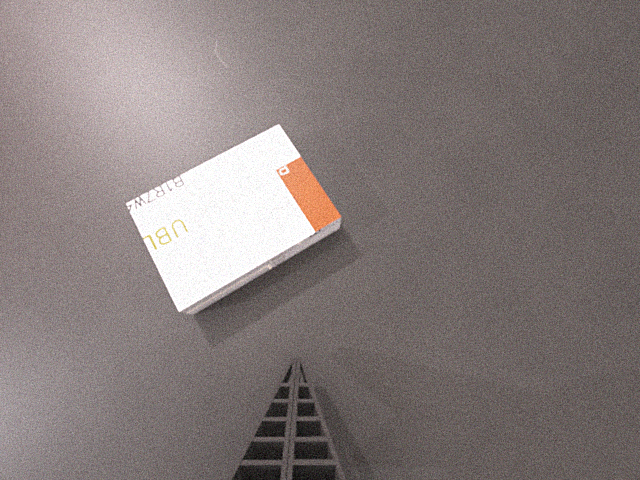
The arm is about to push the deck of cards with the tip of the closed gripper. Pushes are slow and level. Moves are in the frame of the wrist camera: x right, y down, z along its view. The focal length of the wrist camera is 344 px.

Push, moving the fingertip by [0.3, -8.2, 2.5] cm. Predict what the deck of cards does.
It slides, and turns counterclockwise by about 30° (seen from above).

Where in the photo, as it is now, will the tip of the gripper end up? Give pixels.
[306, 180]

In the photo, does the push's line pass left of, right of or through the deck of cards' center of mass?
Right of it

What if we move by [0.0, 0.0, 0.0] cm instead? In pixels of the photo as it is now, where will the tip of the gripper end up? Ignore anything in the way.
[296, 360]

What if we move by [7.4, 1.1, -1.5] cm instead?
[489, 404]

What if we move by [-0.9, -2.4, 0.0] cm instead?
[275, 305]

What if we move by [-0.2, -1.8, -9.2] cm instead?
[242, 456]

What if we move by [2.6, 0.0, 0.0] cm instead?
[358, 361]
